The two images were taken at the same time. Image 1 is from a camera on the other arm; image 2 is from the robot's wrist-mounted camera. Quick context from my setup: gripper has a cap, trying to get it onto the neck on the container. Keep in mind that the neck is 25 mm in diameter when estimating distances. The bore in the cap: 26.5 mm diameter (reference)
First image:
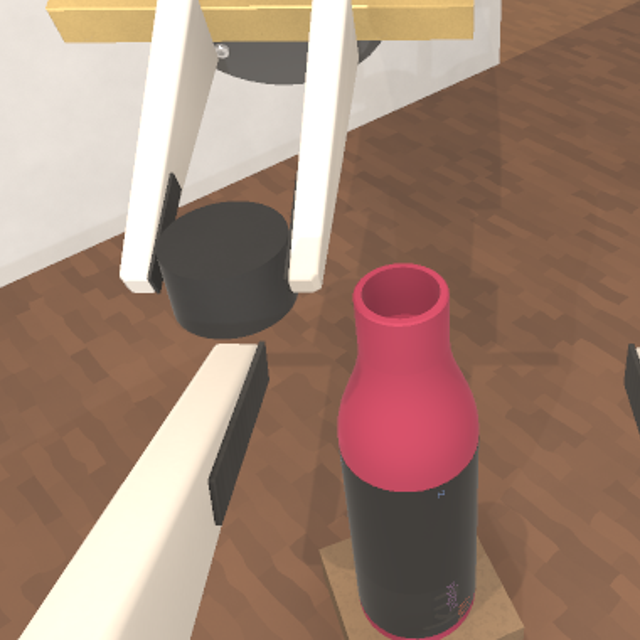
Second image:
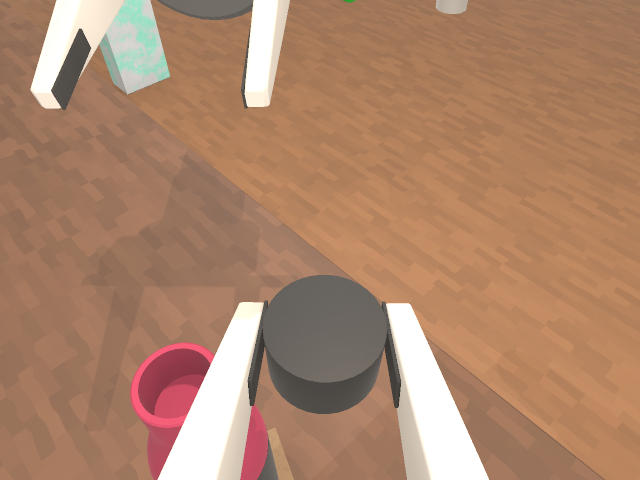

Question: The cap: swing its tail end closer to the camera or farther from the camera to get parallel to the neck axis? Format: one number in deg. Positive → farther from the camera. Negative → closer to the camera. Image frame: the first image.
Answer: 0.3

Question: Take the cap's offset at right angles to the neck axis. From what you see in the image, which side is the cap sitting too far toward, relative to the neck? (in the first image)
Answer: The left

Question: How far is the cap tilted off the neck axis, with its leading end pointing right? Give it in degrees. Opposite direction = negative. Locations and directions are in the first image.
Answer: 0.9

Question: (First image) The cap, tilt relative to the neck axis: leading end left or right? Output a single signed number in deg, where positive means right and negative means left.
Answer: 0.9
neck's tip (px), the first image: (400,292)
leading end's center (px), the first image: (236,297)
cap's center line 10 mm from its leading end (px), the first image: (229,266)
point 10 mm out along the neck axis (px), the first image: (399,261)
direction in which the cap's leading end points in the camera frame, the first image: [0.03, 0.80, 0.60]
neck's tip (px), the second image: (176,381)
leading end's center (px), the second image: (323,359)
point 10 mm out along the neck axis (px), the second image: (167,365)
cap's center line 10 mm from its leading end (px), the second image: (324,341)
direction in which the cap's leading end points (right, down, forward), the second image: [-0.01, 0.67, 0.74]
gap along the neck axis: 3.2 mm
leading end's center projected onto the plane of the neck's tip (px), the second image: (323,365)
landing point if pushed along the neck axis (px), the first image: (238,306)
